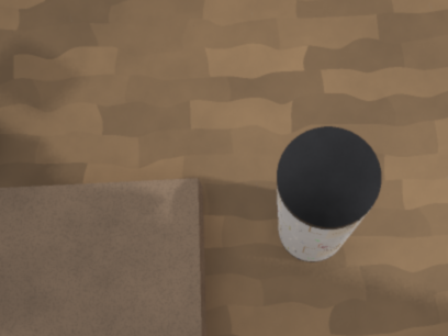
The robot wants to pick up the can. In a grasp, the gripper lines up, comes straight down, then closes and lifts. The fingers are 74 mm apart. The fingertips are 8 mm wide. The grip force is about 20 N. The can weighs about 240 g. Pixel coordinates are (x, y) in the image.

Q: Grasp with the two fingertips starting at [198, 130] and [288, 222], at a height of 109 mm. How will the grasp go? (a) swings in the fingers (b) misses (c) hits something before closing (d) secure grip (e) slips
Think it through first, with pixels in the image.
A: Way in: a finger hits the can at [290, 211].
Answer: c
